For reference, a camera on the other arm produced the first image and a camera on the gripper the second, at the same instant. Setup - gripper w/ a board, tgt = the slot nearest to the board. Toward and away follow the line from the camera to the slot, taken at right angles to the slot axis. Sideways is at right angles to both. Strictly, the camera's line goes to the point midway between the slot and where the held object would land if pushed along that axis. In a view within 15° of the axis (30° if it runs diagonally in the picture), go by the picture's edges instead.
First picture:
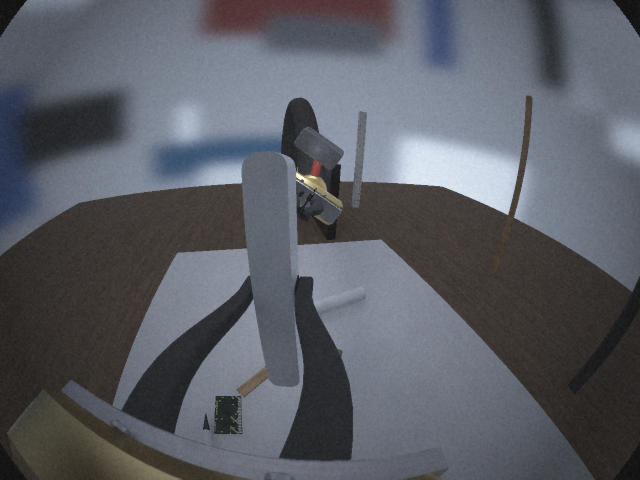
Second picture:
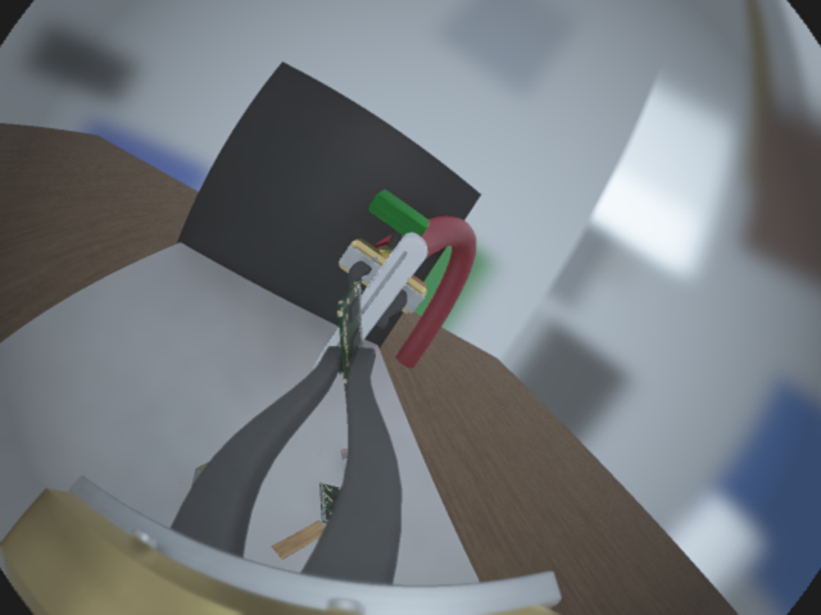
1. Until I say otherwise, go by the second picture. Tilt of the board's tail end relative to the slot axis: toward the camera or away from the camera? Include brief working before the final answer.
If it were straight, the board would be seen about 26° from end-on
It's seen about 28° from end-on
Its tail end leans 28 - 26 = 2° away from the camera, so its leading end points toward the camera
Answer: Away
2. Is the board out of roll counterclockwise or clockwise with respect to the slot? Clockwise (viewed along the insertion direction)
Counterclockwise
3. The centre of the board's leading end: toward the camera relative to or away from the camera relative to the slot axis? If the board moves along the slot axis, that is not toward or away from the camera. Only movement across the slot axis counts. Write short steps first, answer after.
The second picture: leading end at (360, 331), slot at (382, 283)
The first picture: leading end at (296, 216), slot at (284, 226)
Let g be the gap along the axis, d the offset away from the second picture's camera, and s the offset to the right in the second picture
s ≈ -0.5 mm
In the second picture it looks 24.8 mm out along the axis: 0.28 g + 0.96 d = 24.8
In the first picture it looks 11.6 mm out along the axis: 0.29 g - 0.87 d - 0.4 s = 11.6
Solving: g = 62.3 mm, d = 7.7 mm
Answer: Away
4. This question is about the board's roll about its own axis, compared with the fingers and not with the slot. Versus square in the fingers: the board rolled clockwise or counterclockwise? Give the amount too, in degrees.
0 degrees
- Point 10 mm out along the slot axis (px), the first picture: (287, 222)
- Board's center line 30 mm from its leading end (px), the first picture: (300, 211)
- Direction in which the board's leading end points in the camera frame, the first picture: [-0.02, 0.26, -0.97]
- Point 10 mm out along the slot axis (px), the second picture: (381, 288)
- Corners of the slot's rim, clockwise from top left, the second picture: (404, 250), (408, 253), (362, 315), (359, 312)
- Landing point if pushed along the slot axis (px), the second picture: (377, 293)
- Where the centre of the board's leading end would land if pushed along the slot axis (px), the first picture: (283, 239)
